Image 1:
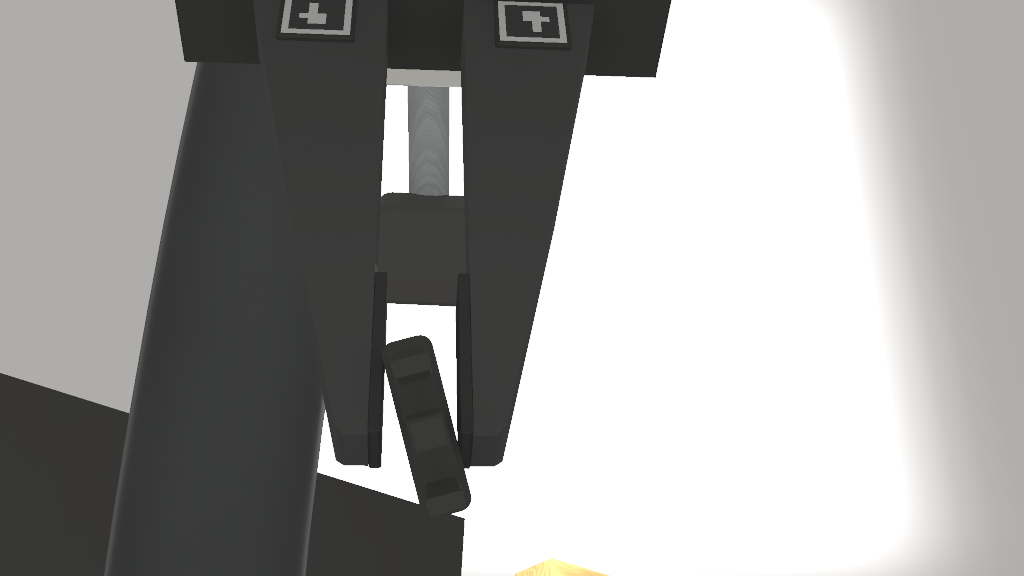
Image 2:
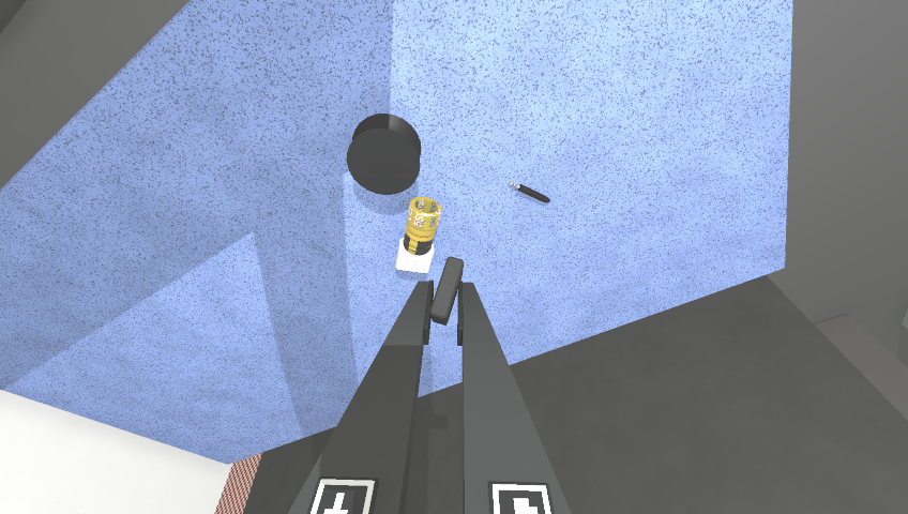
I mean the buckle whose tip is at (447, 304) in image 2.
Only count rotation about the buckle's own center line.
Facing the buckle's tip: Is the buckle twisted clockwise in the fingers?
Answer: No
